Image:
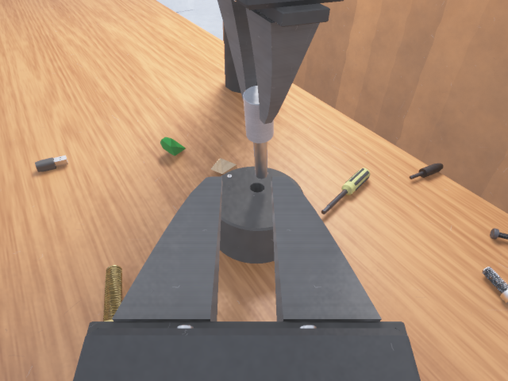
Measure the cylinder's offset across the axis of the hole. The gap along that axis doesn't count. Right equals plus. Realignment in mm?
-3 mm

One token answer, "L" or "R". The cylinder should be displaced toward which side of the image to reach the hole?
L

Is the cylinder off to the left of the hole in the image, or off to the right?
It's off to the right.

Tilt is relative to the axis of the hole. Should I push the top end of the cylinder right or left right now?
Right

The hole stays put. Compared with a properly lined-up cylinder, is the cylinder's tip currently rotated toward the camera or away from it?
The tip is rotated 11.7° away from the camera.

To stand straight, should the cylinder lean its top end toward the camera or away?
away

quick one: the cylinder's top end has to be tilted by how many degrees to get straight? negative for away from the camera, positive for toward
-11.7°
